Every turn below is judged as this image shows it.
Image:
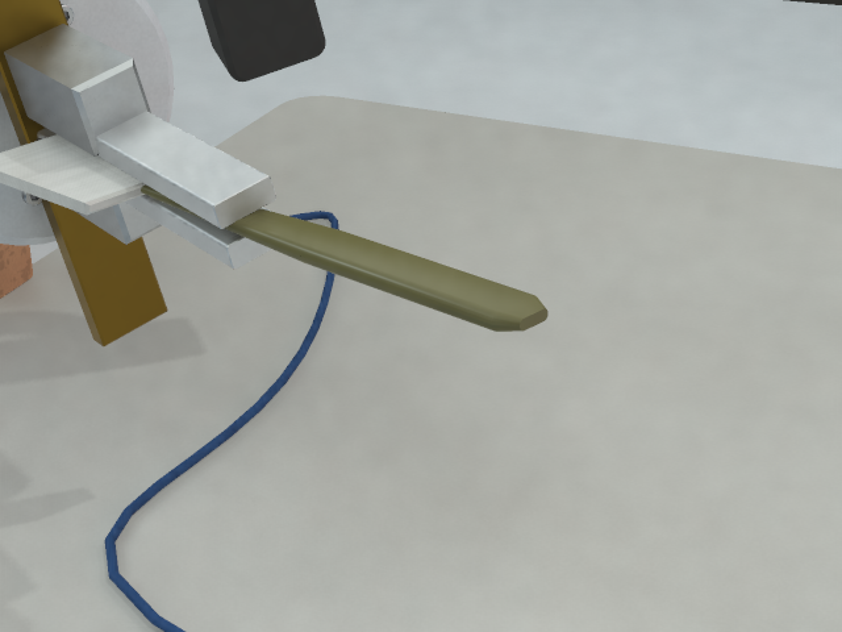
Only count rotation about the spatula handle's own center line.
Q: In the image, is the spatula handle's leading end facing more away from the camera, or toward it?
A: Toward

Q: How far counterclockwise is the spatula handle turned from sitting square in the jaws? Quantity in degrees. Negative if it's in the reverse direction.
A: -13
